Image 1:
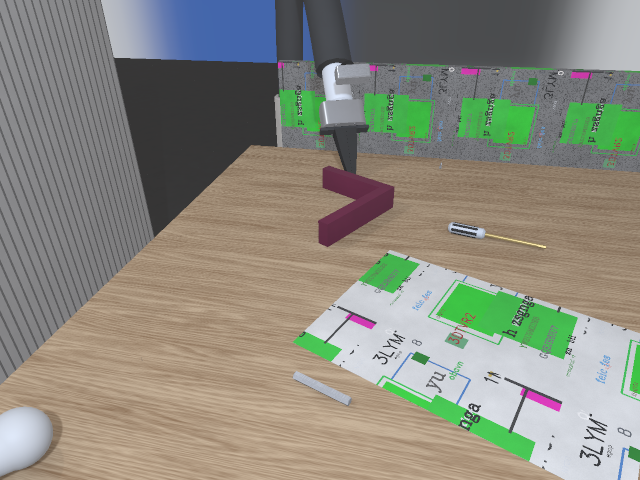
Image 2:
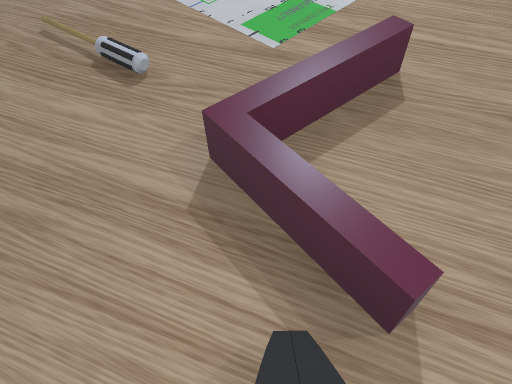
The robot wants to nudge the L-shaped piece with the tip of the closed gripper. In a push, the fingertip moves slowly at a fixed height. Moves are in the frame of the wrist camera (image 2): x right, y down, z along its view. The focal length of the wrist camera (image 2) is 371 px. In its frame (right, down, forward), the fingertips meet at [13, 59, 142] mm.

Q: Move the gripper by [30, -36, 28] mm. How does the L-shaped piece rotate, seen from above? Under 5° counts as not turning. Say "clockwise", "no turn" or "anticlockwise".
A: anticlockwise
